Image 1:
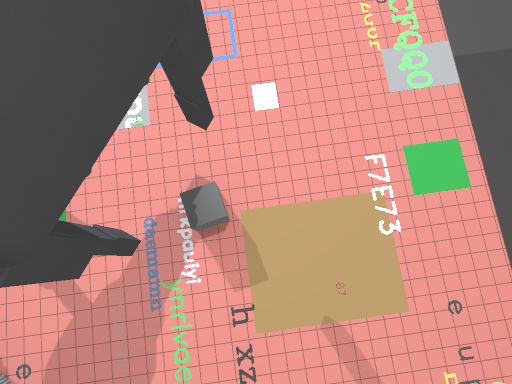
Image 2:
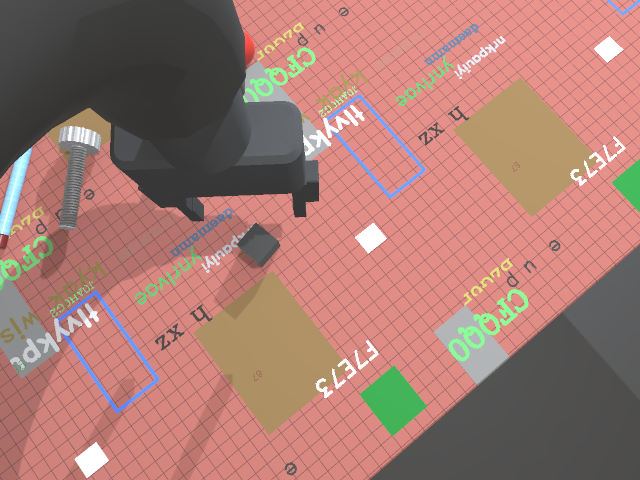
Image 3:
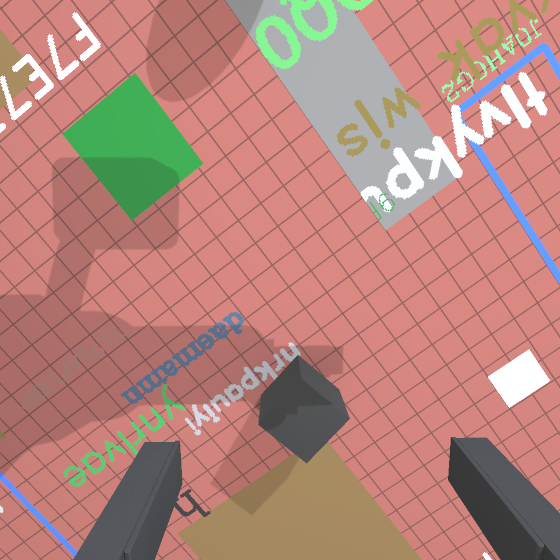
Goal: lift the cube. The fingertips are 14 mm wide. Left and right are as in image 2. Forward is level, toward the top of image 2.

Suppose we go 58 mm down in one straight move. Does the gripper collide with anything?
No.
